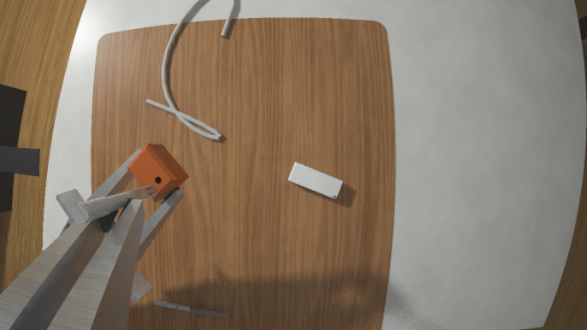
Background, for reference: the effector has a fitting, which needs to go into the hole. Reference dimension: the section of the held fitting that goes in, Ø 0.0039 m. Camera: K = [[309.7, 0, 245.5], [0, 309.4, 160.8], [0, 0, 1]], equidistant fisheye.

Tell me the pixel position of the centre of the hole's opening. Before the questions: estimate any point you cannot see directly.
(158, 180)

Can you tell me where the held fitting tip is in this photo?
(155, 189)

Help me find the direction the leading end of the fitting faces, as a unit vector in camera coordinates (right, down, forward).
[-0.01, 0.00, 1.00]

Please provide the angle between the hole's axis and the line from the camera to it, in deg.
27.3 degrees

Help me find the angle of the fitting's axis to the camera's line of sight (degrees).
17.0 degrees

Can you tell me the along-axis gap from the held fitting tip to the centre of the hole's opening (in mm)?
4 mm

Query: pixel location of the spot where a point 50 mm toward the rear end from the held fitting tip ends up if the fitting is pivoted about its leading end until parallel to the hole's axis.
(105, 203)

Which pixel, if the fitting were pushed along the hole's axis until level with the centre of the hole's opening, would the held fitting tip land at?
(158, 188)

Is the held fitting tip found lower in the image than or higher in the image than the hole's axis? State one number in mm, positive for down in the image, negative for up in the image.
+5

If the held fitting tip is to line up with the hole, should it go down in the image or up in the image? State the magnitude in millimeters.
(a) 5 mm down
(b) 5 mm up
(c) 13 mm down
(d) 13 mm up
b

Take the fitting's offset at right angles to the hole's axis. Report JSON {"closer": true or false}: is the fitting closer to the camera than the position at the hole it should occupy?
{"closer": false}

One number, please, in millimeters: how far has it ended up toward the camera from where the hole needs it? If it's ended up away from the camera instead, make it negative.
-1 mm

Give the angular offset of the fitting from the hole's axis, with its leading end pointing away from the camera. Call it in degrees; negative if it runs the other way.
+11.2

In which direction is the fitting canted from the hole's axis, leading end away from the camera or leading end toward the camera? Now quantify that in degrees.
away, 11.2 degrees
